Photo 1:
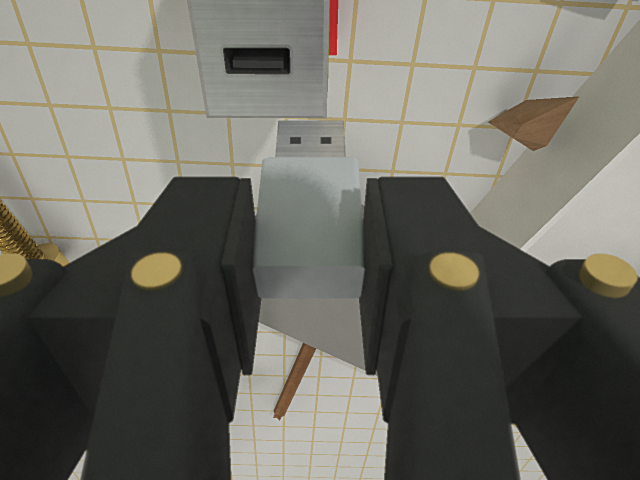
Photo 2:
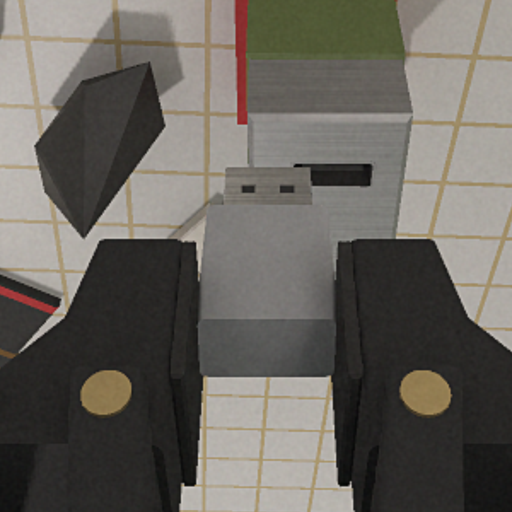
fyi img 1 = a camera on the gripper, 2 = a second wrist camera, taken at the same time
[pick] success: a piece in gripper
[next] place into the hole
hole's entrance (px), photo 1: (257, 61)
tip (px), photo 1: (311, 129)
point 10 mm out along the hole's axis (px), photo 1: (251, 82)
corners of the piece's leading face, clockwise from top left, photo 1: (277, 119), (344, 119), (342, 139), (279, 139)
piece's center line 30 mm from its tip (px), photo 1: (309, 262)
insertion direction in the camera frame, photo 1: [0.00, -0.66, 0.75]
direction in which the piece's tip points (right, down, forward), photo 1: [0.00, -0.79, 0.61]
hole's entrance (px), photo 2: (332, 174)
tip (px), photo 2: (267, 179)
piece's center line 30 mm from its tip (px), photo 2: (267, 326)
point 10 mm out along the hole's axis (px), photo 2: (336, 222)
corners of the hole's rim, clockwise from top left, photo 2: (293, 163), (373, 163), (370, 186), (292, 185)
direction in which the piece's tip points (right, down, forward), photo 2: [0.00, -0.47, 0.88]
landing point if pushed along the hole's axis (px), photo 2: (268, 132)
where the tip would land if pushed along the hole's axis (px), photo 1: (311, 105)
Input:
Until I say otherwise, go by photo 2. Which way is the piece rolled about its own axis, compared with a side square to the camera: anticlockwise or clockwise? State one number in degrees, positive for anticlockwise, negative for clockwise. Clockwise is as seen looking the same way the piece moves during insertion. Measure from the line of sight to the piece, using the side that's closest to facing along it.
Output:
0
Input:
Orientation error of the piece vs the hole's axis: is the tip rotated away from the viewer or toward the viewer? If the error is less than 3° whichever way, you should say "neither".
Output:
away
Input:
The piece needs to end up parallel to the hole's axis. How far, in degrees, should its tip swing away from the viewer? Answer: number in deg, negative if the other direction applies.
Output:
-11
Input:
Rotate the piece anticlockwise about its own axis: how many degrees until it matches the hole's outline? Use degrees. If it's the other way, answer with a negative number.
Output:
0
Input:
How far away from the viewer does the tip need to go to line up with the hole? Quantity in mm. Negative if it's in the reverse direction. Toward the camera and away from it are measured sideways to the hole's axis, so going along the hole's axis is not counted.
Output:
9.4
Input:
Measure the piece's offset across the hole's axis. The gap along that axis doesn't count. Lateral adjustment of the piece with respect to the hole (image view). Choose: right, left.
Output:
Right
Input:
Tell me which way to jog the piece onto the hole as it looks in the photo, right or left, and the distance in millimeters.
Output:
Right, 9.7 millimeters
